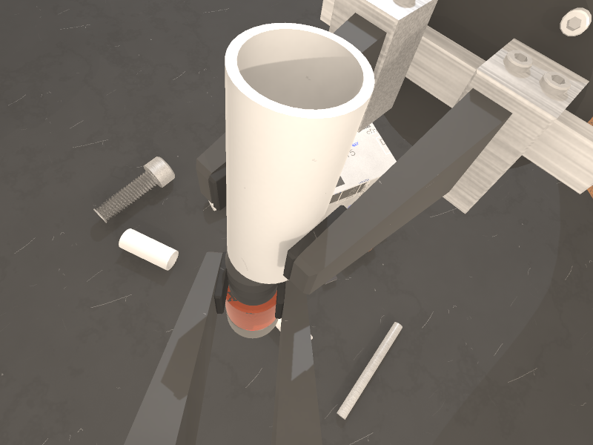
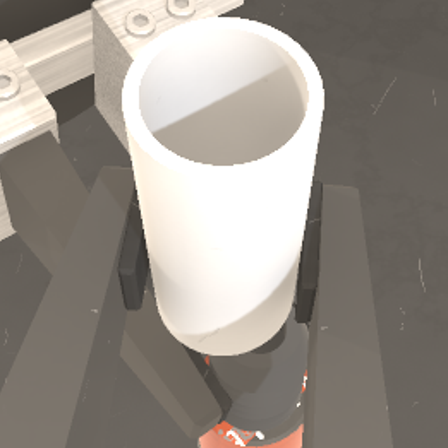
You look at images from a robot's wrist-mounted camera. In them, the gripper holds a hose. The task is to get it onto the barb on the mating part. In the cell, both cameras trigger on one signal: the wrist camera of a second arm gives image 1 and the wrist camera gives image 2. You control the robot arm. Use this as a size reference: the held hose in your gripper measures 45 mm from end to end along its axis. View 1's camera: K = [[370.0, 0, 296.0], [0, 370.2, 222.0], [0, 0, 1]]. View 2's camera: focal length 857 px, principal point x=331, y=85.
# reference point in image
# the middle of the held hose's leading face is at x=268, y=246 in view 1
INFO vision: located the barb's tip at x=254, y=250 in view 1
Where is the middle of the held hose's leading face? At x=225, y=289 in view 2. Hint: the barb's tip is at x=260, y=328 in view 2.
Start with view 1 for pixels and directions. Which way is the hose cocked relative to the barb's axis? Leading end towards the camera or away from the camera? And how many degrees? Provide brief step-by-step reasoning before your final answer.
If it were straight, the hose would be seen about 26° from end-on
It's seen about 29° from end-on
Its back end leans 29 - 26 = 3° away from the camera, so its leading end points towards the camera
So: towards, 3°
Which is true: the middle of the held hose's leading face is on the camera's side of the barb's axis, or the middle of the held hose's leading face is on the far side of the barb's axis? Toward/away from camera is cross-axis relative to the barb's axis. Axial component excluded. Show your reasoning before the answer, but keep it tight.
View 1: leading end at x=268, y=246, barb at x=254, y=250
View 2: leading end at x=225, y=289, barb at x=260, y=328
Let g be the gap along the axis, d the offset away from view 1's camera, and s the offset to the right in view 1
s ≈ 3.3 mm
In view 1 it looks 1.0 mm out along the axis: 0.43 g + 0.9 d - 0.04 s = 1.0
In view 2 it looks 4.8 mm out along the axis: 0.41 g - 0.65 d - 0.64 s = 4.8
Solving: g = 10.7 mm, d = -3.9 mm
So: camera's side
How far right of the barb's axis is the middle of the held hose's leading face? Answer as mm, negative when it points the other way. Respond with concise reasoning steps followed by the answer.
Leading end at x=268, y=246, barb at x=254, y=250
Gap along the axis ≈ 10.7 mm
Pushed straight on, it lands at x=266, y=265
Its miss has a component of 13.4 px right
Scale that way ≈ 4.03 px/mm
Offset = 13.4 / 4.03 = 3.3 mm
So: +3.3
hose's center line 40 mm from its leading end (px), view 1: x=295, y=100
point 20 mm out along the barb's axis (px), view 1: x=254, y=208
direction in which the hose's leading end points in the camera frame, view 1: [-0.15, 0.54, 0.83]
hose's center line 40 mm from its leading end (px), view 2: x=224, y=124
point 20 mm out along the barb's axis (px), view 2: x=266, y=260
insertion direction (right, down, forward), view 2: [-0.10, 0.64, 0.76]
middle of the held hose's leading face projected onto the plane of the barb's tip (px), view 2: x=225, y=323
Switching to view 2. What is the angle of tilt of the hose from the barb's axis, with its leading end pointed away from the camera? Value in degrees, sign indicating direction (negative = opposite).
+4
